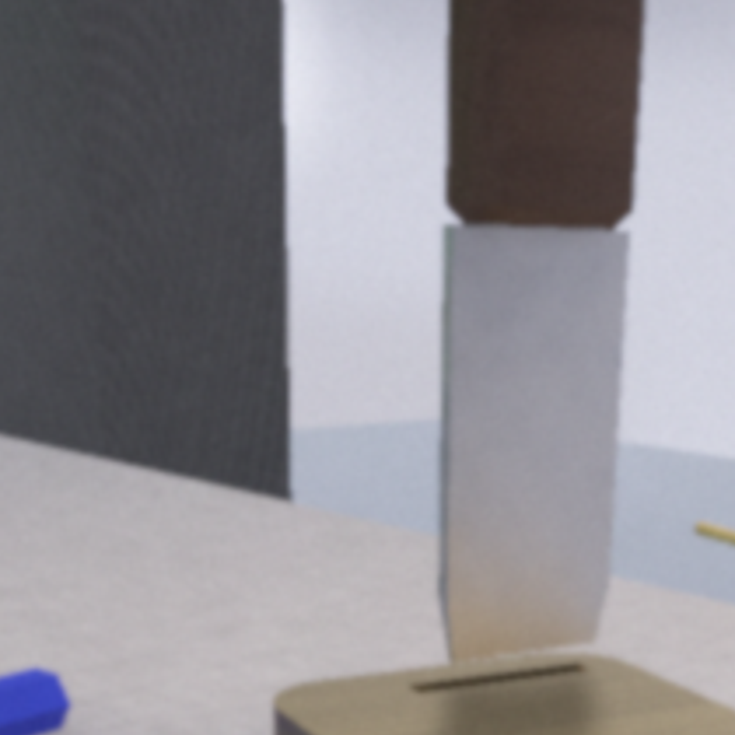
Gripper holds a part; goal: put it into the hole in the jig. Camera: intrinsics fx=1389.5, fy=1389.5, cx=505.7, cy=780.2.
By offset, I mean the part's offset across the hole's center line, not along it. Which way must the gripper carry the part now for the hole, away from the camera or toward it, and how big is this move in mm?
Toward the camera, 3.7 mm.
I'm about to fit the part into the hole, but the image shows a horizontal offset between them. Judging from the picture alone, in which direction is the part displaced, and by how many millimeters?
Right, 2.6 mm.
